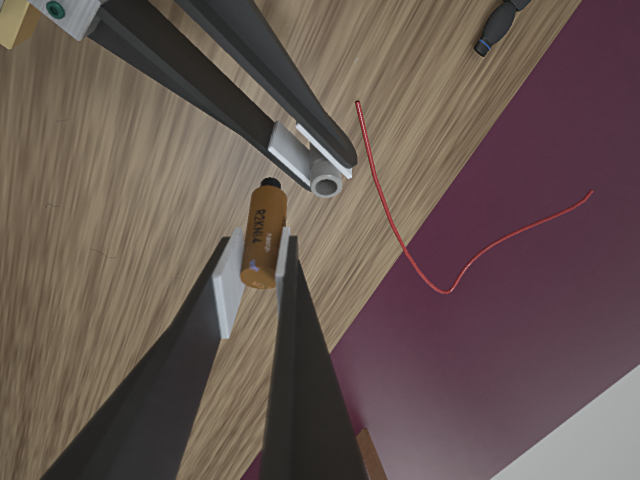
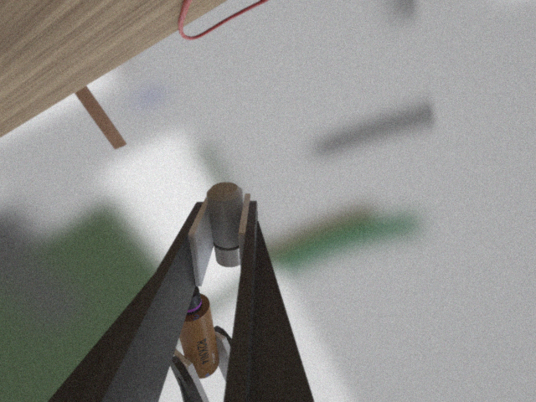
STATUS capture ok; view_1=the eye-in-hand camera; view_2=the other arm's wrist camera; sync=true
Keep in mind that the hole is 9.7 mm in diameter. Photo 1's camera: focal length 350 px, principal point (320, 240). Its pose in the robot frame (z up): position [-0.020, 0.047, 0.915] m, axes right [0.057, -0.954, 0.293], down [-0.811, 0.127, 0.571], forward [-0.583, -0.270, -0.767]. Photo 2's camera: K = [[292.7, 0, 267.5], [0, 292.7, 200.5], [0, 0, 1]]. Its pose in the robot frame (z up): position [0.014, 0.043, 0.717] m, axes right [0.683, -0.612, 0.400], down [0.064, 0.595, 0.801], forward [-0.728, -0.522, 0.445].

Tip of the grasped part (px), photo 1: (270, 184)
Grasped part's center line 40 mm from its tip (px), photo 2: (201, 354)
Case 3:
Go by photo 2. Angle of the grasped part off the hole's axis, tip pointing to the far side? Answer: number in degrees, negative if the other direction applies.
1.3
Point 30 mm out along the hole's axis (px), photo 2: (236, 303)
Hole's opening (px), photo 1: (326, 187)
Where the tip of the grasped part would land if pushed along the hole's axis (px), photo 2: (187, 289)
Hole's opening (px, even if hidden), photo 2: (231, 257)
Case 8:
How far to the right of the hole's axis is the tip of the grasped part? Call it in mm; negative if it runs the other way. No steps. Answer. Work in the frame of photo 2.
-19.4
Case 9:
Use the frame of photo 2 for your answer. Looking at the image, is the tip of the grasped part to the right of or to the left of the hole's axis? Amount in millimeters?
Left, 19.4 mm
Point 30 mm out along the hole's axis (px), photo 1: (329, 243)
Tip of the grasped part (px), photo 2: (188, 291)
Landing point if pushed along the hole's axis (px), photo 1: (270, 182)
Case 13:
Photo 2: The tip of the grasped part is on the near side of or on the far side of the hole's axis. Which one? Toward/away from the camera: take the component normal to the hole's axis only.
Near side
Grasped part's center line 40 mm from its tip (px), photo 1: (262, 263)
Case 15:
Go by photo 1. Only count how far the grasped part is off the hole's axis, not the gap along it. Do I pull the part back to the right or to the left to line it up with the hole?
right
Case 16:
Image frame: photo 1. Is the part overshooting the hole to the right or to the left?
left
